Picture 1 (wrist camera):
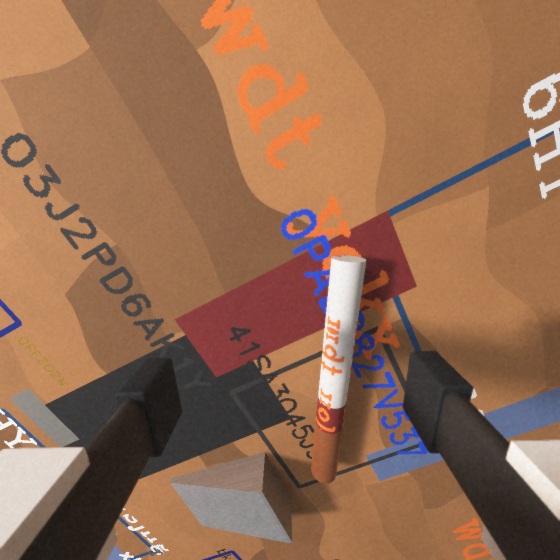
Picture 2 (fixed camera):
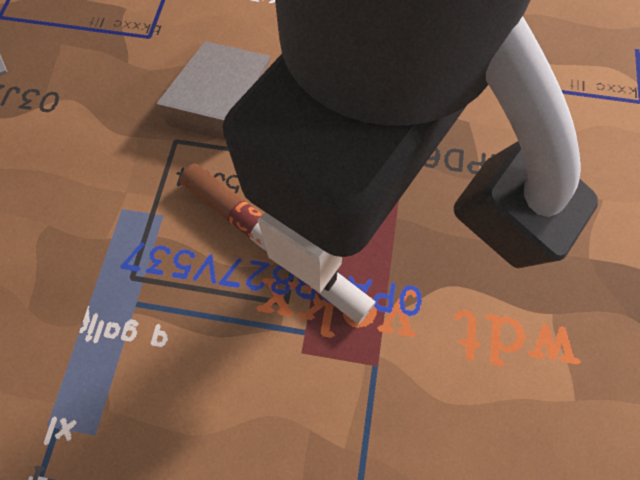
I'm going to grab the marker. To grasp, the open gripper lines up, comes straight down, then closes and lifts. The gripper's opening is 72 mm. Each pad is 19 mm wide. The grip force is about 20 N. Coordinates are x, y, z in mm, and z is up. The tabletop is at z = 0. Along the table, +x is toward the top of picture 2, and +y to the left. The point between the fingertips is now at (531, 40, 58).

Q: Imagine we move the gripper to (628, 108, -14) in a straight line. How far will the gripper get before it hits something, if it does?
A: About 82 mm
